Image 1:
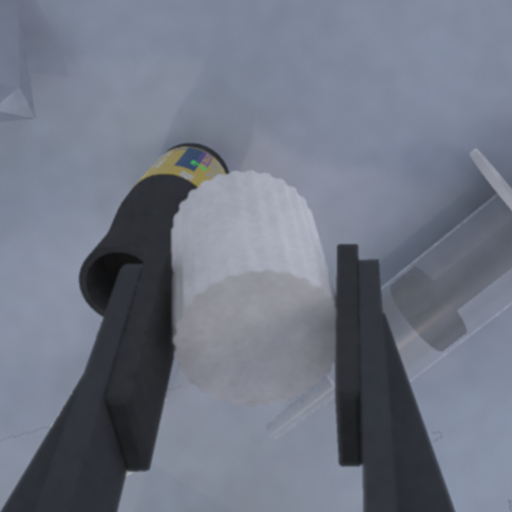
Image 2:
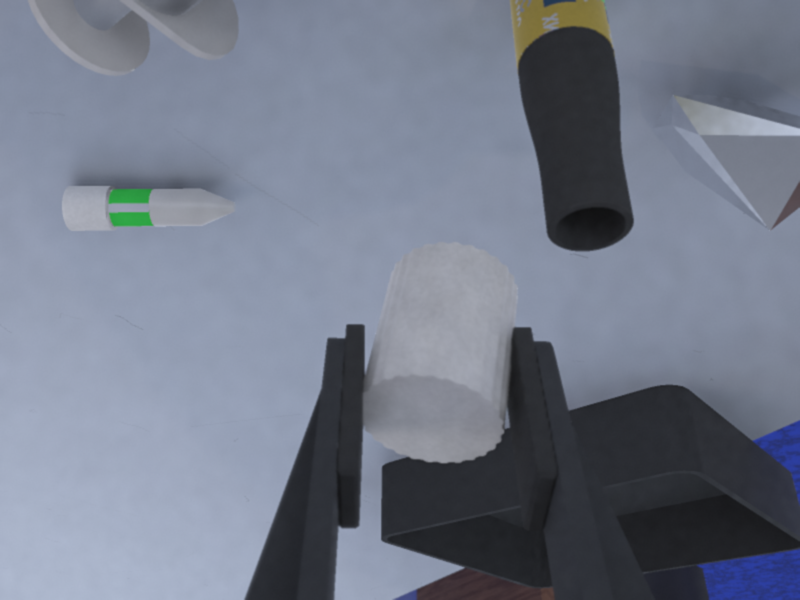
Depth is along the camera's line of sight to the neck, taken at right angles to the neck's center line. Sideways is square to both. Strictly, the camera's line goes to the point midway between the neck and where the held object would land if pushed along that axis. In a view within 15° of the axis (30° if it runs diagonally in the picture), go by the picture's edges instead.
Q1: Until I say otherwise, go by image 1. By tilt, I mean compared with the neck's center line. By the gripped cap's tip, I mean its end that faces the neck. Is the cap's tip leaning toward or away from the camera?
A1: It's leaning toward the camera.

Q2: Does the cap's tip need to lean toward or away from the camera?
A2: It needs to lean away from the camera.

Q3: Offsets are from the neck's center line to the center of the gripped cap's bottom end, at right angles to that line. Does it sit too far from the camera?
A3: No.

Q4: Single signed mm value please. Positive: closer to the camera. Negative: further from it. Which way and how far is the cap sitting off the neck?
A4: 17

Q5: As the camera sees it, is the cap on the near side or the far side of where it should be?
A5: the near side

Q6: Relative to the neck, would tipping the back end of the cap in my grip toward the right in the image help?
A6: No

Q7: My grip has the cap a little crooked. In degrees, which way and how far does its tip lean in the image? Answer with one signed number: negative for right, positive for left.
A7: 15°

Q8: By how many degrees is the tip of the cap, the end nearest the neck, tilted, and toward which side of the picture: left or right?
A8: 15° to the left

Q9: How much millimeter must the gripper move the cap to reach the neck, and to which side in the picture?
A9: 11 mm to the left

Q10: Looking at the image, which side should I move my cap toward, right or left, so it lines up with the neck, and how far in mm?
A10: Left, 11 mm
